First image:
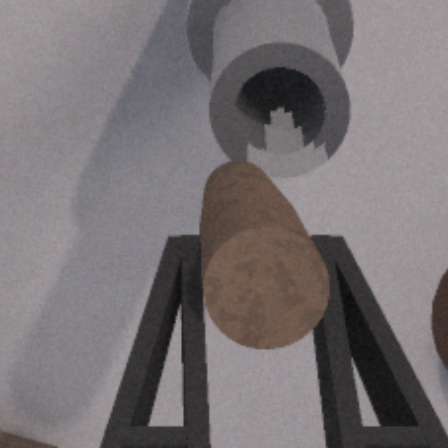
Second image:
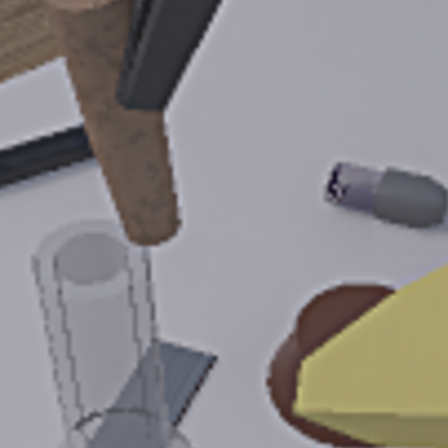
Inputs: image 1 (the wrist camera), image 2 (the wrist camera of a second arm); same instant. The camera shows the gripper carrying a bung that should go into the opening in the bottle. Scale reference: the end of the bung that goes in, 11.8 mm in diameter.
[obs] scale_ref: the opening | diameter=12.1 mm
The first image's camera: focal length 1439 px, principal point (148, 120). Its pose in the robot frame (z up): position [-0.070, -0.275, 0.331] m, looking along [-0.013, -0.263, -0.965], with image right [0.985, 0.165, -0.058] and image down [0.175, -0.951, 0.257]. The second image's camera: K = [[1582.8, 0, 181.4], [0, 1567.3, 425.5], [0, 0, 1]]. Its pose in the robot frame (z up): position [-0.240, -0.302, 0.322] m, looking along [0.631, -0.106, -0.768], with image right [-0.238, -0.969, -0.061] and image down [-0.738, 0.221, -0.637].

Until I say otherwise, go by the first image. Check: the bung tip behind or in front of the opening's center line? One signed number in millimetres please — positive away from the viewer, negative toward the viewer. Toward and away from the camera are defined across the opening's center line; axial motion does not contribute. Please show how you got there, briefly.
The first image: tip at (238, 194), opening at (279, 111)
The second image: tip at (153, 227), opening at (90, 258)
Let g be the gap along the axis, d the offset away from the first image's camera, and s the offset to the right in the first image
s ≈ -6.1 mm
In the first image it looks 10.1 mm out along the axis: 0.25 g + 0.97 d + 0.06 s = 10.1
In the second image it looks 3.6 mm out along the axis: 0.72 g + 0.23 d + 0.65 s = 3.6
Solving: g = 7.7 mm, d = 8.8 mm
Answer: +8.8

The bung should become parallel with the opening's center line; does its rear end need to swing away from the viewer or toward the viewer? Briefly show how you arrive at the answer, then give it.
Tip at (238, 194)
30 mm back along its center line: (254, 250)
If it were straight, that would be at (238, 277)
The difference has a component of 25.6 px toward the viewer
At about 8.55 px/mm, that's 25.6 / 8.55 = 3.0 mm
Its rear end leans asin(3.0 / 30) = 6° that way, so its tip points away from the viewer
Answer: Away

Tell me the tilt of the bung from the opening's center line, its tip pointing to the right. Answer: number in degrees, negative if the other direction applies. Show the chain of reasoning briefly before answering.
Tip at (238, 194)
30 mm back along its center line: (254, 250)
If it were straight, that would be at (238, 277)
The difference has a component of 17.7 px to the right
At about 9.1 px/mm, that's 17.7 / 9.1 = 1.9 mm
Its rear end leans asin(1.9 / 30) = 4° that way, so its tip points to the left
Answer: -4
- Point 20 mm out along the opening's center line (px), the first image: (284, 153)
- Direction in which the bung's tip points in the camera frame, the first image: [0.00, -0.15, 0.99]
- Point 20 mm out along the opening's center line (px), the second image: (77, 164)
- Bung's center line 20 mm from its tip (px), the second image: (126, 128)
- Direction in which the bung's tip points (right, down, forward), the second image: [0.18, 0.64, 0.75]
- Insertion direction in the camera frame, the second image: [0.06, 0.64, 0.77]
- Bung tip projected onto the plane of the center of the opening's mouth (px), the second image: (156, 261)
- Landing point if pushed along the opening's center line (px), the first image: (237, 176)
